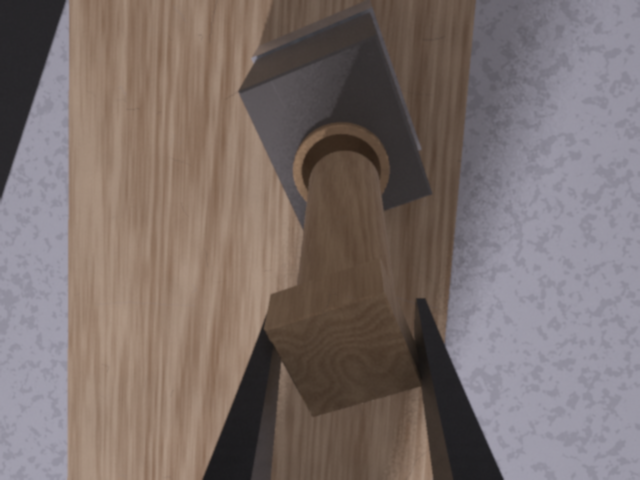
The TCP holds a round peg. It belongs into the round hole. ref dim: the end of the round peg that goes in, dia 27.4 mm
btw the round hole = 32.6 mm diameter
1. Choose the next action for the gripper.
It's lined up and straight, so guide it straight in.
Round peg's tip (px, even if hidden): (344,182)
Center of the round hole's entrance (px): (341,172)
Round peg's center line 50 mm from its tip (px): (344,241)
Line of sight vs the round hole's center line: 22°
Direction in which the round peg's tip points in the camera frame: [0.03, -0.47, 0.88]
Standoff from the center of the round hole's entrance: 10.2 mm
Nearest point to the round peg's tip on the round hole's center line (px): (341,181)
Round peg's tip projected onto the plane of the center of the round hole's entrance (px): (344,172)
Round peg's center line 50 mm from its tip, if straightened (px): (345,241)
